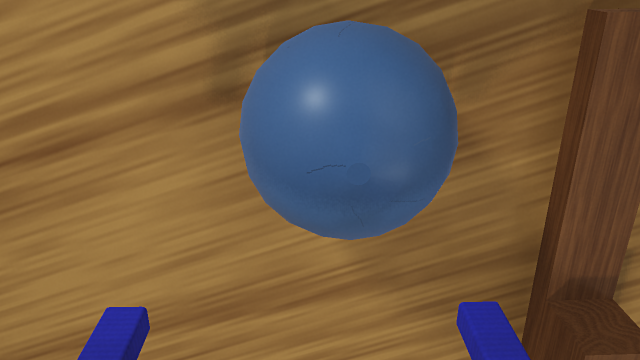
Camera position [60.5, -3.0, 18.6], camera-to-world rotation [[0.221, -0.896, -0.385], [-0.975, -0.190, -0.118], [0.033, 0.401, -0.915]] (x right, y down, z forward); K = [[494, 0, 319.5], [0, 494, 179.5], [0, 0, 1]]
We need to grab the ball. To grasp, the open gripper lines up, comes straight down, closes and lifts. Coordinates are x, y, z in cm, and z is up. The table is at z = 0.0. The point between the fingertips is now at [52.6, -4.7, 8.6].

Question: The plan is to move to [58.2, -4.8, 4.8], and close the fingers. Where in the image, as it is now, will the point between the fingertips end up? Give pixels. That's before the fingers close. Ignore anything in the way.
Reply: [349, 67]

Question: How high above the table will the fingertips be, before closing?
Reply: 4.8 cm

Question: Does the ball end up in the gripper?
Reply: No

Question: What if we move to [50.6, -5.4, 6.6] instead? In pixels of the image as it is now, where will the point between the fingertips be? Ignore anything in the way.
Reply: [312, 325]

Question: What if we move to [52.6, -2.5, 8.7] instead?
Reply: [217, 302]

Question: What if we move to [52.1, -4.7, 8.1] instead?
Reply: [300, 316]

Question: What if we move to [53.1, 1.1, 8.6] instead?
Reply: [66, 259]
